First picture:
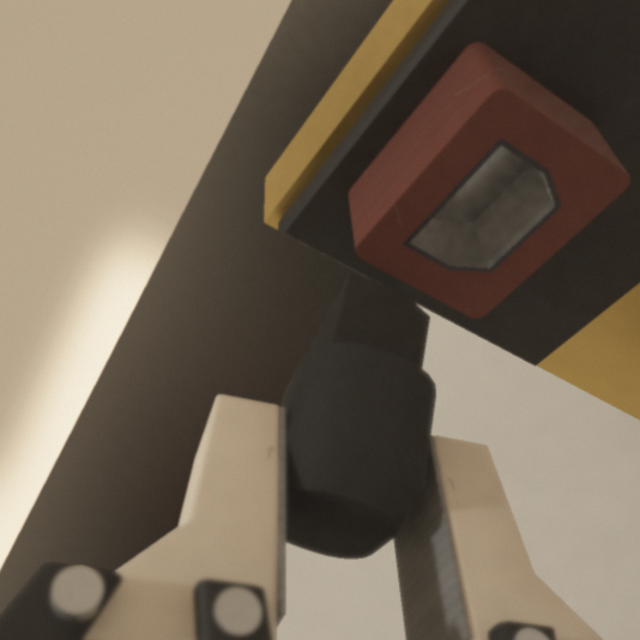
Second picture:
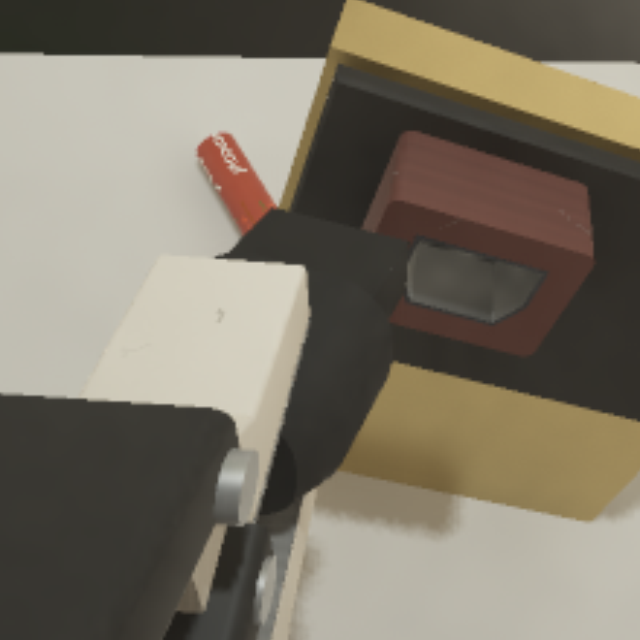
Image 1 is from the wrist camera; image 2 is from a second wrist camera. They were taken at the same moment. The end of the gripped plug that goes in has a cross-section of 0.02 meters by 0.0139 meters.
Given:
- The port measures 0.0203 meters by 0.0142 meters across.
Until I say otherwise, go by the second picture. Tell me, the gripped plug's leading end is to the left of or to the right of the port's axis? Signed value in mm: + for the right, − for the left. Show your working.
Leading end at [339, 263], port at [466, 285]
Gap along the axis ≈ 9.1 mm
Pushed straight in, it lands at [350, 217]
Its miss has a component of 124.7 px to the left
Scale that way ≈ 6.54 px/mm
Offset = 124.7 / 6.54 = 19.1 mm
Answer: -19.1
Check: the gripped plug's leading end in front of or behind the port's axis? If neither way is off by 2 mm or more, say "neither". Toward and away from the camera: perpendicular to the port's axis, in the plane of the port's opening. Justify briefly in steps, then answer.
The second picture: leading end at [339, 263], port at [466, 285]
The first picture: leading end at [371, 324], port at [487, 218]
Let g be the gap along the axis, d the offset away from the second picture's camera, and s the offset to the right in the second picture
s ≈ -19.1 mm
In the second picture it looks -1.9 mm out along the axis: 0.76 g + 0.65 d + 0.06 s = -1.9
In the first picture it looks -22.0 mm across the axis (right is positive): 0.67 d + 0.74 s = -22.0
Solving: g = 9.0 mm, d = -11.7 mm
Answer: in front
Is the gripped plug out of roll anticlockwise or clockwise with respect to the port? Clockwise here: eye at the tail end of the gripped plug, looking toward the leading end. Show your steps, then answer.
Across its leading end, its midline runs from [273, 247] to [407, 281]
Matched to the port, that would run from [275, 231] to [403, 296]
So it's rolled about 17° anticlockwise
Answer: anticlockwise
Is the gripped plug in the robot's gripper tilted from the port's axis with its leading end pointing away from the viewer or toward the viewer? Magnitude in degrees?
away, 10°
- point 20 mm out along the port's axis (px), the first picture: [520, 303]
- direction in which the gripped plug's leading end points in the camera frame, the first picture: [0.24, -0.77, 0.59]
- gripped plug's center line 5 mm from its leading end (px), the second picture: [323, 285]
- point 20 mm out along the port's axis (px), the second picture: [458, 395]
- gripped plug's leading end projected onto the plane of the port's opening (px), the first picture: [365, 287]
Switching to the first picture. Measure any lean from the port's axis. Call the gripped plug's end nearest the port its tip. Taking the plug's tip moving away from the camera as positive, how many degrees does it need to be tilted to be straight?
6°
